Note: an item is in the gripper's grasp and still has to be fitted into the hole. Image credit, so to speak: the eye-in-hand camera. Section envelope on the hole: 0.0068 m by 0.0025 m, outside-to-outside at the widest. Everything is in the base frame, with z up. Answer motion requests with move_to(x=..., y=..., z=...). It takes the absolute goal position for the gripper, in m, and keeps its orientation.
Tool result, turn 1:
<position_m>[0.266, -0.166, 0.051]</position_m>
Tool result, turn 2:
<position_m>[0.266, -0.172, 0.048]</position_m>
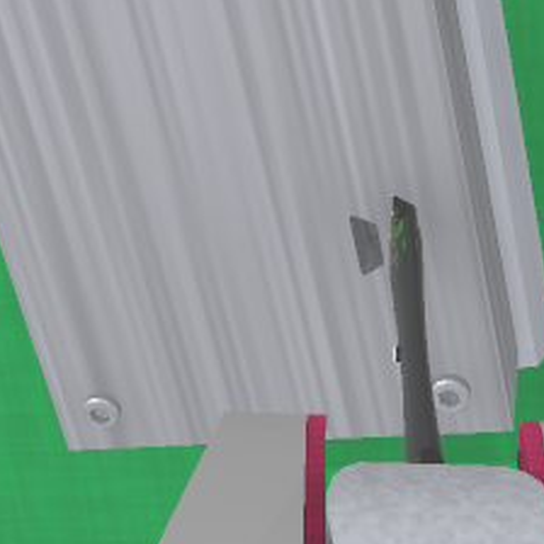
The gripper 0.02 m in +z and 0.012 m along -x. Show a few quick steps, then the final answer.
Now at [0.266, -0.172, 0.048]
Move by [-0.012, 0.000, 0.020]
x: 0.266 - 0.012 = 0.254
y: -0.172 + 0.000 = -0.172
z: 0.048 + 0.020 = 0.068
So: move_to(x=0.254, y=-0.172, z=0.068)

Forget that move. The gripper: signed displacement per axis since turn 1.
[0.000, -0.006, -0.003]
